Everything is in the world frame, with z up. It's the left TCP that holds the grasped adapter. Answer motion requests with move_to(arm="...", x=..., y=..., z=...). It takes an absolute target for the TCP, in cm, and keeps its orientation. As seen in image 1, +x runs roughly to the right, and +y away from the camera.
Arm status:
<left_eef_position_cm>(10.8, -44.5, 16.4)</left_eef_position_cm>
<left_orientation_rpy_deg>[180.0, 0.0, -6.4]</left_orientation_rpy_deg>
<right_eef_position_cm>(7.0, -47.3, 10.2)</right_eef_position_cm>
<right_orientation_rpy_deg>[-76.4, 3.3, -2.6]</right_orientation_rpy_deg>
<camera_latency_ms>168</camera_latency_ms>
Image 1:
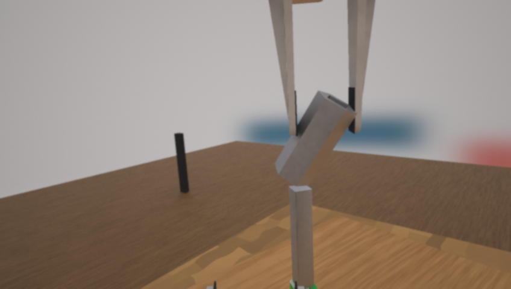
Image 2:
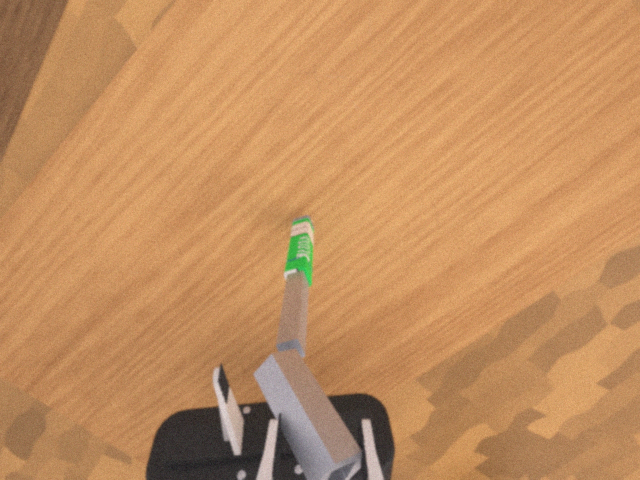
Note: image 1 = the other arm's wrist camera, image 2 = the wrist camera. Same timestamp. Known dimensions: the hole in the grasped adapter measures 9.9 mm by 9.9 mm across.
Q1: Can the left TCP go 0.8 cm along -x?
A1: move_to(arm="left", x=10.0, y=-44.5, z=16.4)
